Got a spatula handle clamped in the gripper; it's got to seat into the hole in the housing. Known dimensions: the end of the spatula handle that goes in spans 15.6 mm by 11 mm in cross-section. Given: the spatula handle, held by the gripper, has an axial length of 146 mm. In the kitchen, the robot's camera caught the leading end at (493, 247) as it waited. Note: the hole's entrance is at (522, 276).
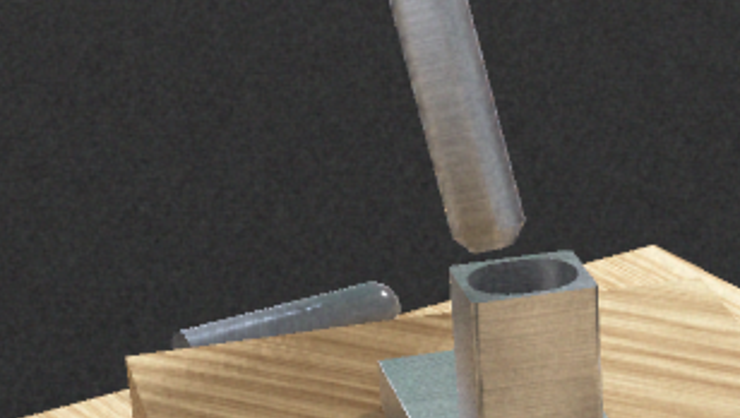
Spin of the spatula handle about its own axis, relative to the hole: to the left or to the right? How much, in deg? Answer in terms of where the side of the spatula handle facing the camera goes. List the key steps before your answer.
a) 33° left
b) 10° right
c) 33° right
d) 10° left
Across its leading end, its midline runs from (472, 251) to (514, 243)
Matched to the hole, that would run from (471, 253) to (515, 241)
So it's rolled about 33° to the left
Final answer: a
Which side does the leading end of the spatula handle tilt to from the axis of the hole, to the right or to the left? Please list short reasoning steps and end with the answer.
Leading end at (493, 247)
30 mm back along its center line: (455, 104)
If it were straight, that would be at (485, 106)
The difference has a component of 29.8 px to the left
At about 5.0 px/mm, that's 29.8 / 5.0 = 6.0 mm
Its back end leans asin(6.0 / 30) = 12° that way, so its leading end points to the right
Final answer: Right
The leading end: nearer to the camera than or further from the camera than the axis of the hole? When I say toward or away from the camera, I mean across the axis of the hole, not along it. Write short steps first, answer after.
Leading end at (493, 247), hole at (522, 276)
Gap along the axis ≈ 7.9 mm
Pushed straight in, it lands at (495, 283)
Its miss has a component of 5.6 px nearer to the camera
Scale that way ≈ 1.8 px/mm
Offset = 5.6 / 1.8 = 3.1 mm
Final answer: Nearer
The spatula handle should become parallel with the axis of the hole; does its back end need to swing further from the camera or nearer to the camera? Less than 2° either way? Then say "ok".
Nearer
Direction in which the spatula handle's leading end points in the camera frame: [0.24, 0.94, 0.24]
